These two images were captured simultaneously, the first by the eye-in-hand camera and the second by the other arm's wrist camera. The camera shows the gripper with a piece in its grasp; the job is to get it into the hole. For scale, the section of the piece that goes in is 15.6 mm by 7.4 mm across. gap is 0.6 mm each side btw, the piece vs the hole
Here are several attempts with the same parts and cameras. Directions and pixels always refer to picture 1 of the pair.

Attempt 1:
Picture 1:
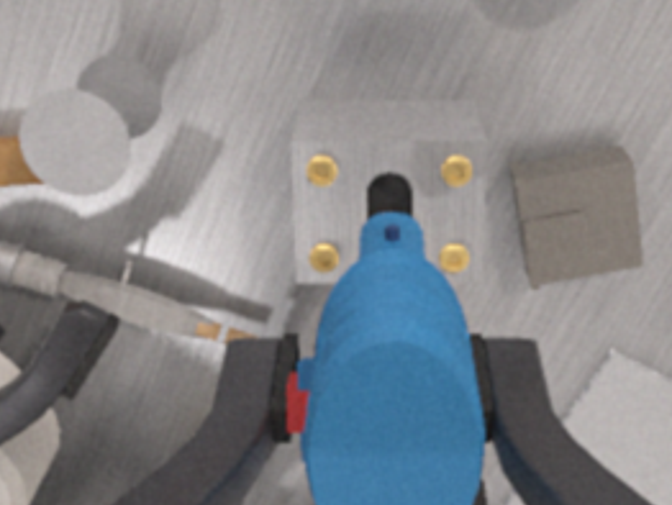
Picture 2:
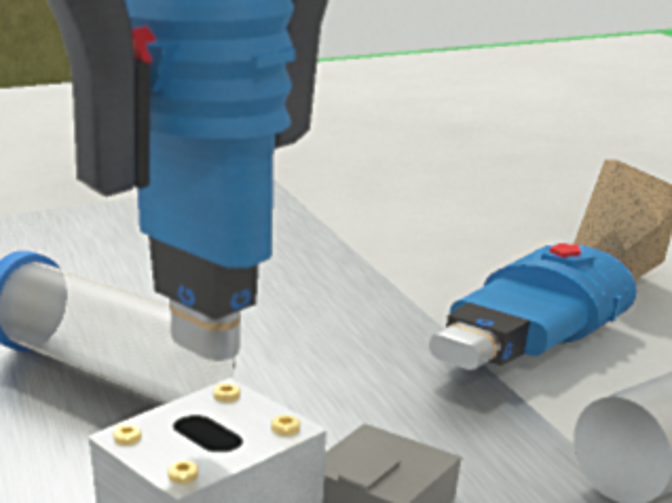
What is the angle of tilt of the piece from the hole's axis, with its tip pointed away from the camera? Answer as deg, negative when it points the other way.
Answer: 0

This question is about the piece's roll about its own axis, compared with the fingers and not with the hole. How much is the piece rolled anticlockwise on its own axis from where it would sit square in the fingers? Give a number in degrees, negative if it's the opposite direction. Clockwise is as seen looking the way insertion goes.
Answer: 0

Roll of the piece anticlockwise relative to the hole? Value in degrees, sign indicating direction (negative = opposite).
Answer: 0

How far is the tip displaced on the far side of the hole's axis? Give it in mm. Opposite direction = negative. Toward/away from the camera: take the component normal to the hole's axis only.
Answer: 0.0

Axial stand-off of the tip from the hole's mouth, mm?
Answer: 18.6 mm

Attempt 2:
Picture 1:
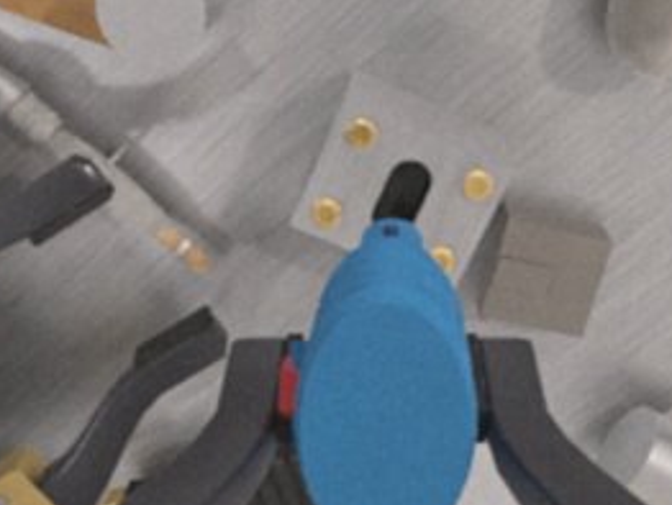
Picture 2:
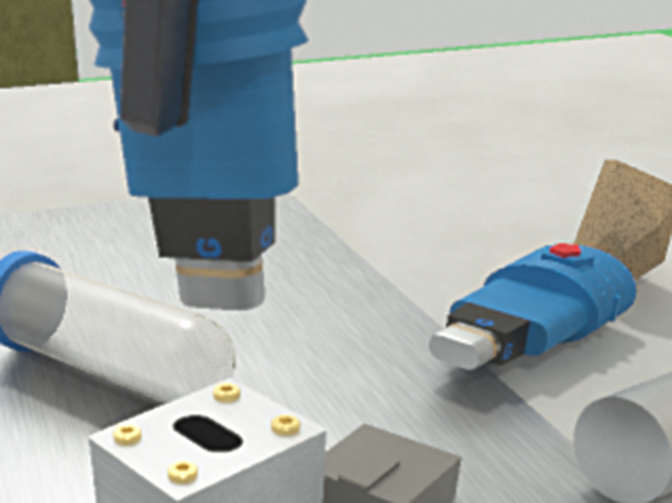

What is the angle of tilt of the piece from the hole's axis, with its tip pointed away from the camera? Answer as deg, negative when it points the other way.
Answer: 5

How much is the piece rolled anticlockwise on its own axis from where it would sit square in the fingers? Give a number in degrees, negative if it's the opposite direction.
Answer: 0

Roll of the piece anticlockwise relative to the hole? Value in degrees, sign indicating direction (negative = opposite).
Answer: 24

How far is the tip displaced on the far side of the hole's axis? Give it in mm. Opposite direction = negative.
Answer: 4.4

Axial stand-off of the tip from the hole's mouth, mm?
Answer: 28.4 mm

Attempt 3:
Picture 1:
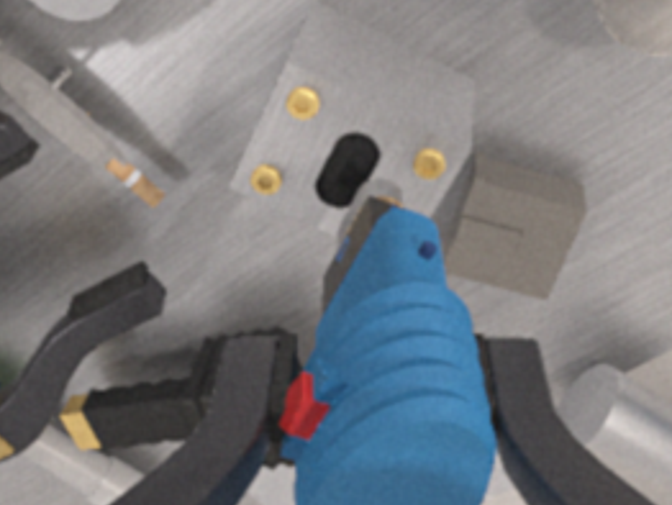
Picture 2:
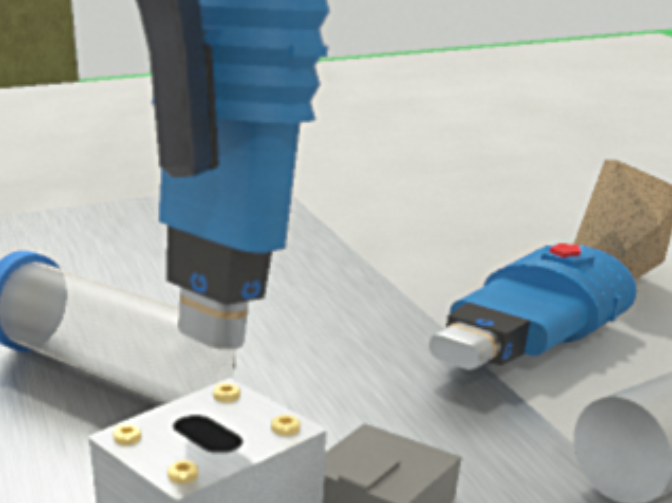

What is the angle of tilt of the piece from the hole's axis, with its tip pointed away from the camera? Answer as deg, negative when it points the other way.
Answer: 0

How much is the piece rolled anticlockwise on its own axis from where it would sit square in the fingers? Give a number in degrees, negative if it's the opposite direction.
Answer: -26

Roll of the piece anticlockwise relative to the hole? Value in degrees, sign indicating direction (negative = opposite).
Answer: 0

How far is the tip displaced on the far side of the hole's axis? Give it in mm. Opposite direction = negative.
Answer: -2.9

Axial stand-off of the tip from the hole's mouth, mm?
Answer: 17.2 mm
